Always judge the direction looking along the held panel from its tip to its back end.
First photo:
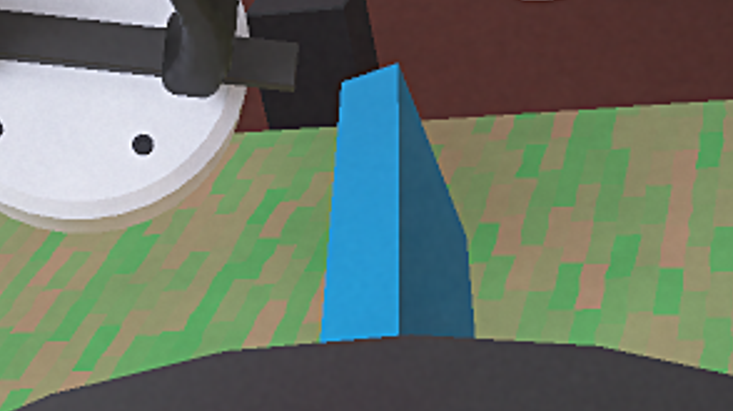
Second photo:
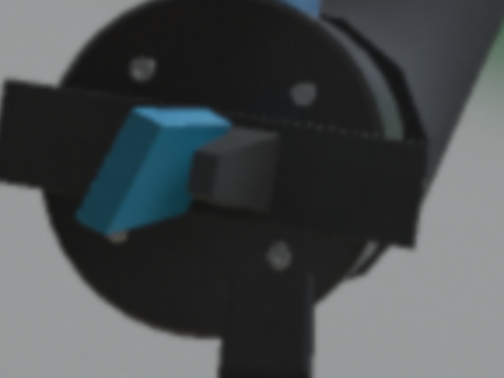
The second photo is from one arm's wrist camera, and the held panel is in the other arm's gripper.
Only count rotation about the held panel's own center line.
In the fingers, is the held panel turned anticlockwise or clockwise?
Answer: clockwise
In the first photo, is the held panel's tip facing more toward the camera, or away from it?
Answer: away
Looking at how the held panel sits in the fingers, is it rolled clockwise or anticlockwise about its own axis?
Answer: clockwise
